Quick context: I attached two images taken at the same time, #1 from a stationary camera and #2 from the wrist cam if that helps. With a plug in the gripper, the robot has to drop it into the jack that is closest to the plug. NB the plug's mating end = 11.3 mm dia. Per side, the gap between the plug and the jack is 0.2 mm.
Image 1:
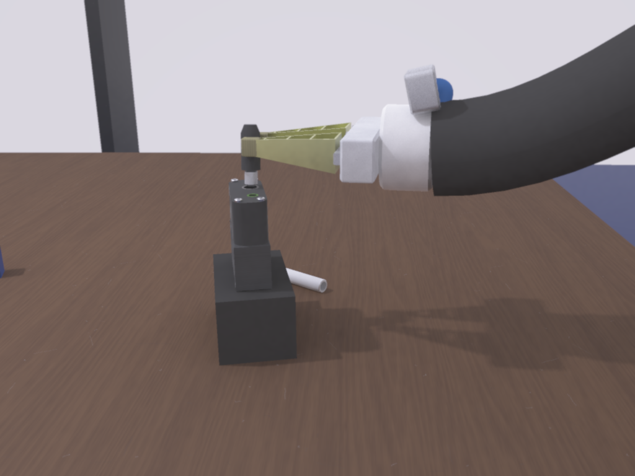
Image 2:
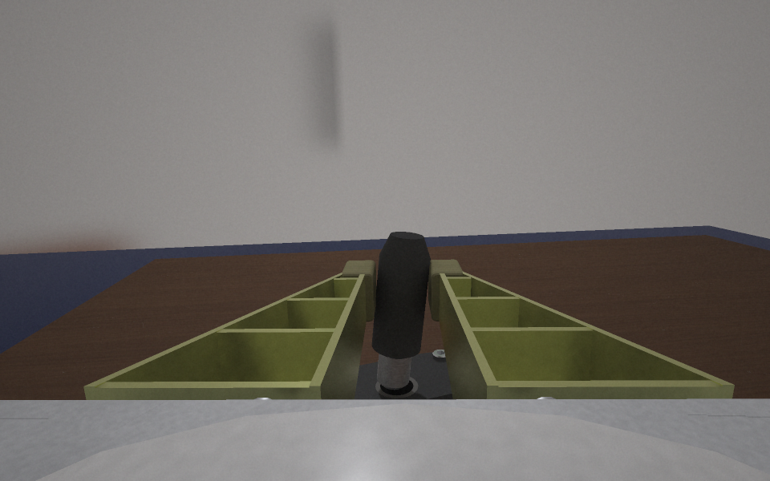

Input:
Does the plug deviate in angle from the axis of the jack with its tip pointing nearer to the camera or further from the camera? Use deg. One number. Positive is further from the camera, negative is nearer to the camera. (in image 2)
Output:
0
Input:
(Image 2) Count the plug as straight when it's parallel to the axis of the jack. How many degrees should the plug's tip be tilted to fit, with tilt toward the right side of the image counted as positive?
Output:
6°
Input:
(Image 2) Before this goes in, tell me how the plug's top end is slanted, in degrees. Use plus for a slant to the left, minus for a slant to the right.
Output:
-6°
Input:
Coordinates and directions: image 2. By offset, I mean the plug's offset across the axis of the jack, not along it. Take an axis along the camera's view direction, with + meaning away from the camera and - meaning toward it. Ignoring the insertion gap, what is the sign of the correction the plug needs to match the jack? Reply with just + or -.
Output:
+
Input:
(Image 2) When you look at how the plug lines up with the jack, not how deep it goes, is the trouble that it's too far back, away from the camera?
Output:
No
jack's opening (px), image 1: (250, 187)
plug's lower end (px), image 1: (251, 185)
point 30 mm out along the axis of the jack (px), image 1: (248, 153)
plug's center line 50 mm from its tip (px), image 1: (250, 127)
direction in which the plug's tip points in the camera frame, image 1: [-0.01, 0.98, 0.22]
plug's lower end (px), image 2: (392, 383)
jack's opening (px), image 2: (396, 385)
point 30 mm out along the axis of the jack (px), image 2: (395, 305)
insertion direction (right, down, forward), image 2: [0.02, 0.98, 0.22]
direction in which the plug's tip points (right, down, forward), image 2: [-0.09, 0.97, 0.22]
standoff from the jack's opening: 1.8 mm
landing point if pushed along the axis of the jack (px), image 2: (392, 387)
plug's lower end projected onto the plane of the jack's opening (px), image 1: (251, 187)
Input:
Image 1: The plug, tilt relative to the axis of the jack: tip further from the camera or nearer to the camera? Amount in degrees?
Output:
nearer, 6 deg
